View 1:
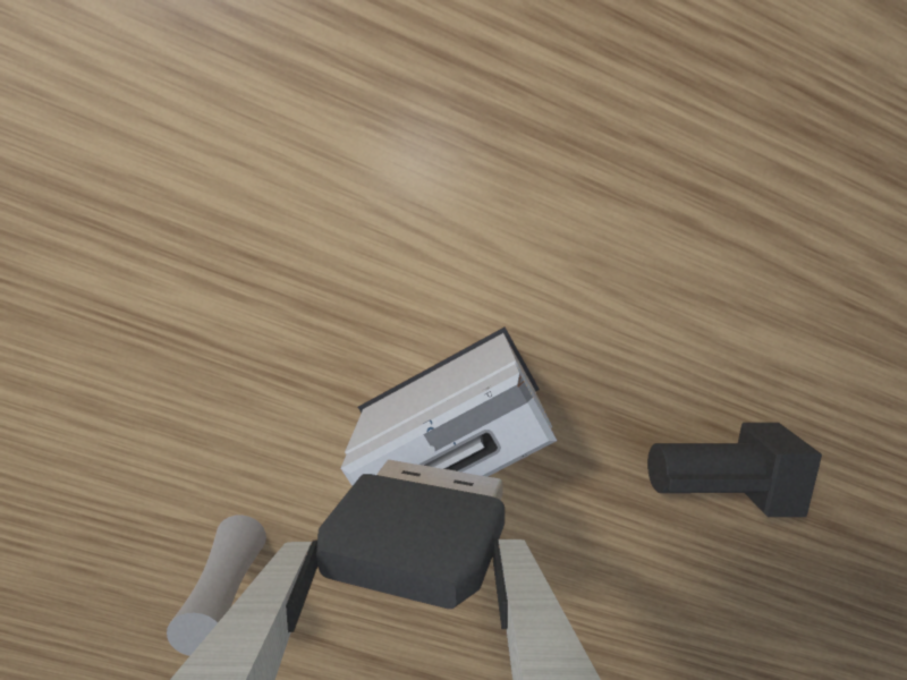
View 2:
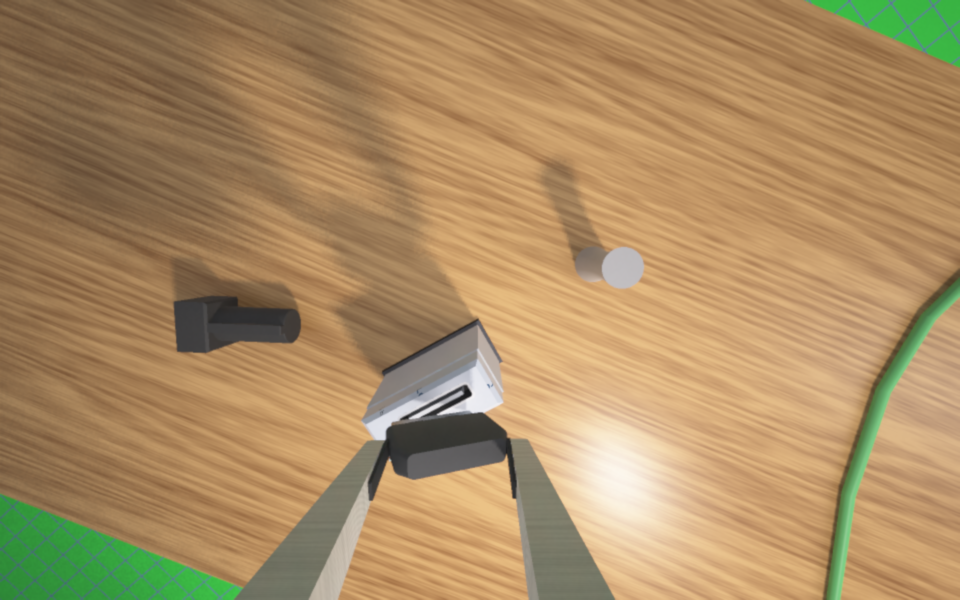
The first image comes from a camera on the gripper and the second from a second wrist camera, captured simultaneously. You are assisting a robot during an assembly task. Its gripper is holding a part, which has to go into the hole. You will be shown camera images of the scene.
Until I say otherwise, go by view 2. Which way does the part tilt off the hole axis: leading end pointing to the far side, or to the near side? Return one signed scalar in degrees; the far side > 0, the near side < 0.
15
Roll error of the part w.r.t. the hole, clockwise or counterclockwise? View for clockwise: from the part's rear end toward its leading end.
clockwise
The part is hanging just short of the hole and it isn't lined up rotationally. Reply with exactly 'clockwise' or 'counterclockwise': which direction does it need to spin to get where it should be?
counterclockwise
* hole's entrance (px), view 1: [442, 467]
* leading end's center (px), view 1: [443, 477]
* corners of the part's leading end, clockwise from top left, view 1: [386, 458], [502, 478], [502, 496], [388, 475]
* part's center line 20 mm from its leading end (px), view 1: [412, 530]
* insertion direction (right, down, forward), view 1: [-0.02, -0.21, 0.98]
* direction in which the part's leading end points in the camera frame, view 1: [0.32, -0.38, 0.87]
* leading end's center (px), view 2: [432, 422]
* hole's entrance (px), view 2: [435, 407]
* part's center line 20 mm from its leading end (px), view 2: [446, 441]
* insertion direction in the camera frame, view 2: [-0.02, -0.21, 0.98]
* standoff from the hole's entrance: 9 mm
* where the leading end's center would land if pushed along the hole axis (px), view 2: [434, 410]
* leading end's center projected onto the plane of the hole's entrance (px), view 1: [443, 461]
